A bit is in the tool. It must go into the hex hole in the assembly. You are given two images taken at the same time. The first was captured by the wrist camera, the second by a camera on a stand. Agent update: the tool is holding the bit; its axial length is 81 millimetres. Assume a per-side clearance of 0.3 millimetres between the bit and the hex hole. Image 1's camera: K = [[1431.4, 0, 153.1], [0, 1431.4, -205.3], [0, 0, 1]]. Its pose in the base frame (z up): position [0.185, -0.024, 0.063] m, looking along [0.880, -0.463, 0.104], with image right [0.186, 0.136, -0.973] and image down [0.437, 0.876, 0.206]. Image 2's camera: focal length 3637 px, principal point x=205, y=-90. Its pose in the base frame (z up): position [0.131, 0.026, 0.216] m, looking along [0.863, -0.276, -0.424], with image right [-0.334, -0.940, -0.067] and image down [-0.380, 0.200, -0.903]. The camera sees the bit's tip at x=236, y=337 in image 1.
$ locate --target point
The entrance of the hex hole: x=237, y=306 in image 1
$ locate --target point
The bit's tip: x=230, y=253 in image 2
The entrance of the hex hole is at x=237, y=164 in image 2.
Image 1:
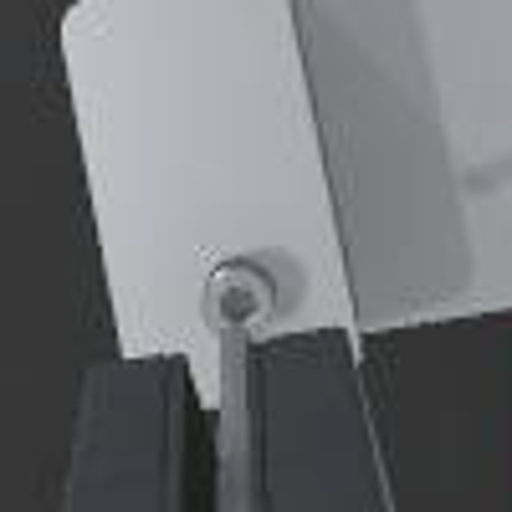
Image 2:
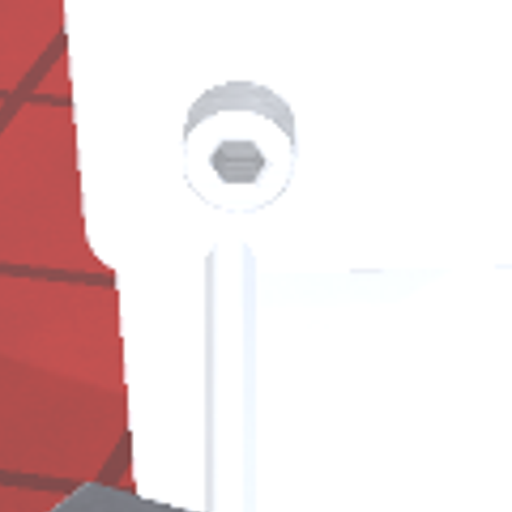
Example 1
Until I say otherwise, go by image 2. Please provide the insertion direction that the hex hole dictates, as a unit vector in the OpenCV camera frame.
[0.05, -0.43, 0.90]

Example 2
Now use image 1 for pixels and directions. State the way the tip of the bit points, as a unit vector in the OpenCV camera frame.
[0.05, 0.13, 0.99]

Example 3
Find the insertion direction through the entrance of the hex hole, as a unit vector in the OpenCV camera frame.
[0.12, 0.07, 0.99]

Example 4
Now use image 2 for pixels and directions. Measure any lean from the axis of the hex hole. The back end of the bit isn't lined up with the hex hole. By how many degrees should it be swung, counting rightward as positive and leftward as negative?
-3°

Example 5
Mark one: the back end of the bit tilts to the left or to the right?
right

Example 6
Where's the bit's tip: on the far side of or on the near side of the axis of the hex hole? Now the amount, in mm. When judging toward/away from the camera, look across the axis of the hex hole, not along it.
far side, 0.6 mm

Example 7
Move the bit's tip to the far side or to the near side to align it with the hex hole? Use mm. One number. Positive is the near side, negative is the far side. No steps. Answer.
0.6

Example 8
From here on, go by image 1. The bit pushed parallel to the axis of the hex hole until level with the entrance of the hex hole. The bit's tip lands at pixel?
x=242, y=305

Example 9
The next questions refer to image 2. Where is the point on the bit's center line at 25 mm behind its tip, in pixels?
x=231, y=473

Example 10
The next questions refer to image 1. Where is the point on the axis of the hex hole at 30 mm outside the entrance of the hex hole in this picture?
x=218, y=397

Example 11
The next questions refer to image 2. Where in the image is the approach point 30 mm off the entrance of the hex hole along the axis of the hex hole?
x=216, y=383

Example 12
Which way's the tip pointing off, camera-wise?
Toward the camera.

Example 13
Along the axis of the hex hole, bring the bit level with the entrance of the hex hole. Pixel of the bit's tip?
x=238, y=171

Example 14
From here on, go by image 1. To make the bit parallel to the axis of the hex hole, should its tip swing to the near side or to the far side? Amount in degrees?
near side, 4°
